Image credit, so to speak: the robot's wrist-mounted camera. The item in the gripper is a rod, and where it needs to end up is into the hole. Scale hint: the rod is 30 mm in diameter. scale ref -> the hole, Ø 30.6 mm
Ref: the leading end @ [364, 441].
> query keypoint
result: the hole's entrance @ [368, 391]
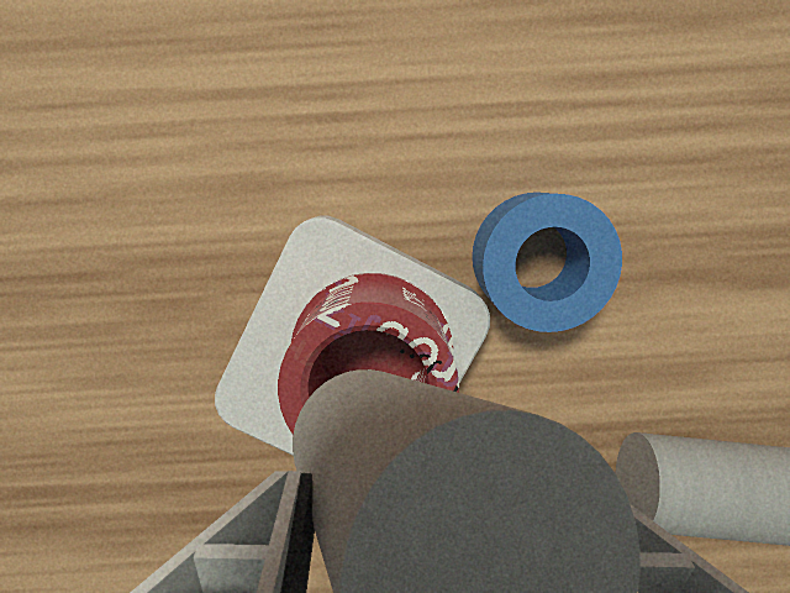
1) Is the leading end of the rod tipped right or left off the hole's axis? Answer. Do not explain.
left
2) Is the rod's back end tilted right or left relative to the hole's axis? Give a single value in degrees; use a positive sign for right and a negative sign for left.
12
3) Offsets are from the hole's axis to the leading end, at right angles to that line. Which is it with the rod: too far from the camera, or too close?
Too far from the camera, 2.5 mm.
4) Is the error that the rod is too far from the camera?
Yes
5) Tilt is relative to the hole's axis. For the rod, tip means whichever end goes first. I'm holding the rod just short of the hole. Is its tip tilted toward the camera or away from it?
Away from the camera.
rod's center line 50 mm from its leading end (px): [438, 512]
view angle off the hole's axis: 21 degrees
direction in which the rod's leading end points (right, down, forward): [-0.24, 0.07, 0.97]
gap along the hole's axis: 22.5 mm
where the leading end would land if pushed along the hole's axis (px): [368, 400]
